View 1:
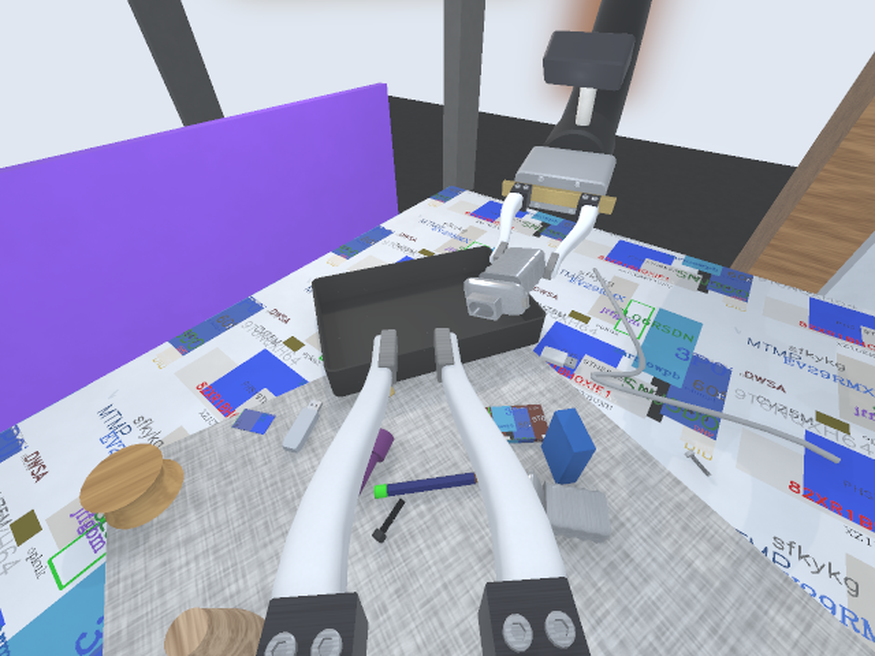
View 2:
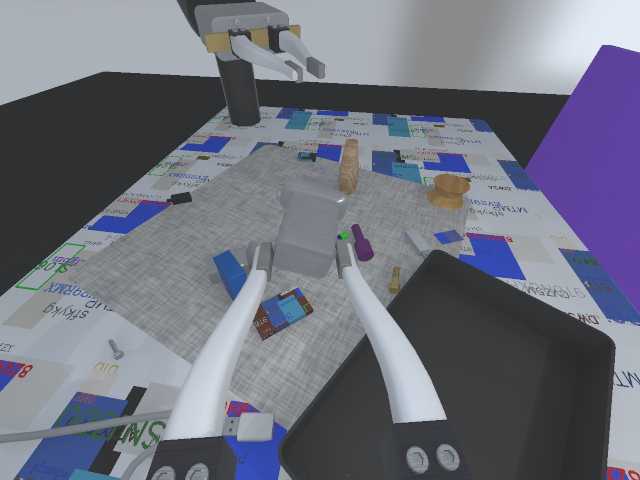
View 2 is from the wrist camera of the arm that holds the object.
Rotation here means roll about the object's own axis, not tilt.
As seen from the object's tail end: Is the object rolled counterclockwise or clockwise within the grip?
Clockwise
